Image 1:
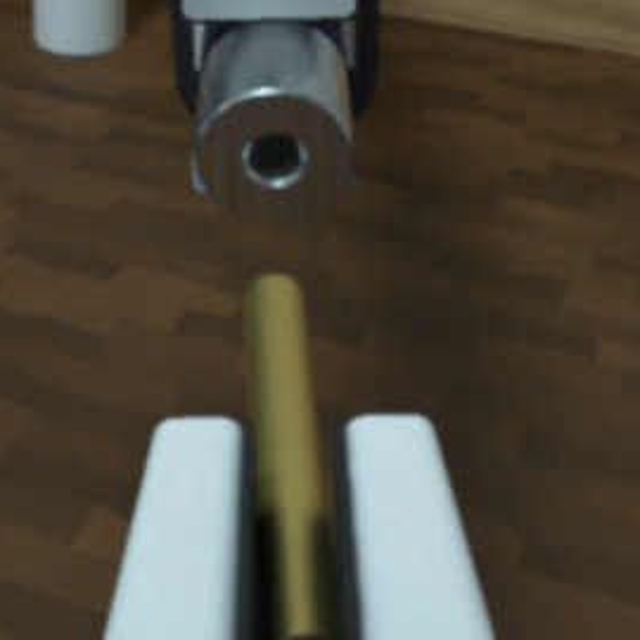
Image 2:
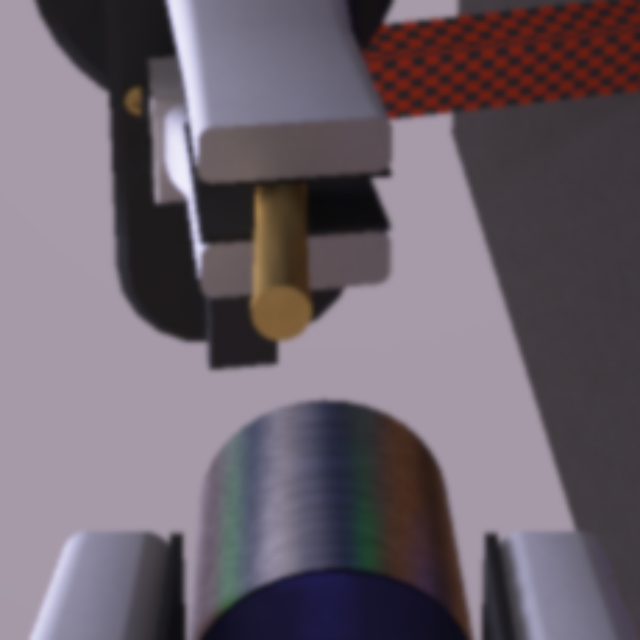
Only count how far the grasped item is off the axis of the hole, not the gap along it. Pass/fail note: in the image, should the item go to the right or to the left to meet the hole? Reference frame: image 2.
To the right

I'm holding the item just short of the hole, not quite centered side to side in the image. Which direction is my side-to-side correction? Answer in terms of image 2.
Rightward.

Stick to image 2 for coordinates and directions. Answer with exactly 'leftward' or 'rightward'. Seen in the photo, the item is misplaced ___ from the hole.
leftward

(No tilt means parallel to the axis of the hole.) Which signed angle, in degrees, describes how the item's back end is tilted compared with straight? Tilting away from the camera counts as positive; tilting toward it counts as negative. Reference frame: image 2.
+3°
